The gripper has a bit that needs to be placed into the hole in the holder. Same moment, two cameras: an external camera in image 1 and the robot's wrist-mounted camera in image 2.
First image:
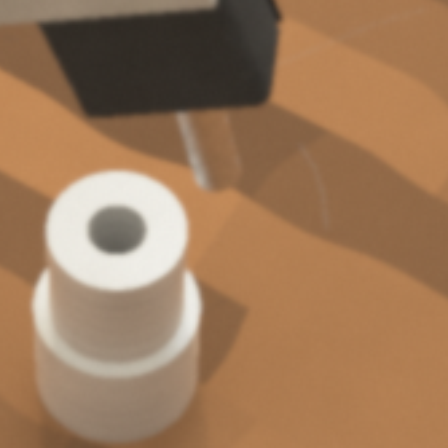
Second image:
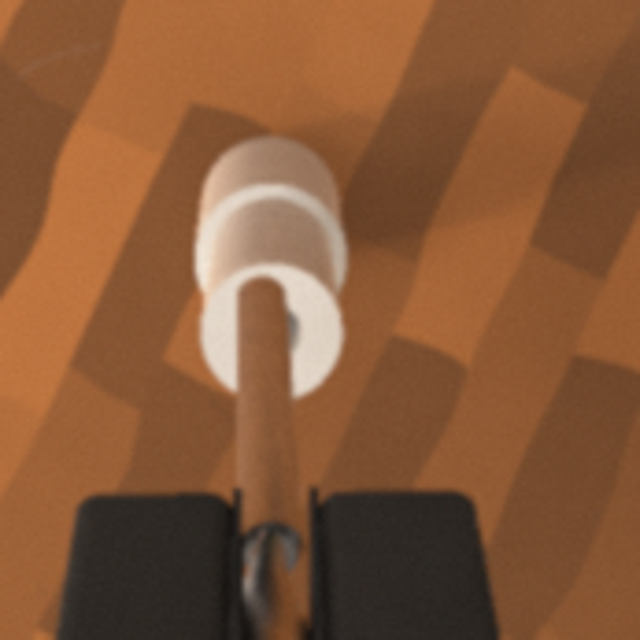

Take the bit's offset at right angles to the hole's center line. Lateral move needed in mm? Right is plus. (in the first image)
-12.8 mm
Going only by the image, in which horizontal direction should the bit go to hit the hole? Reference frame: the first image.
Leftward
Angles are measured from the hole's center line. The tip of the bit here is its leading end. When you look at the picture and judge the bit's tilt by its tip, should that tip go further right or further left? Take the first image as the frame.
The tip should go further left.
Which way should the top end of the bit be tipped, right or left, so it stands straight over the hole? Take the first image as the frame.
It should be tipped right.
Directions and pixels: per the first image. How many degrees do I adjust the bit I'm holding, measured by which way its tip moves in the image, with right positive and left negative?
-10°
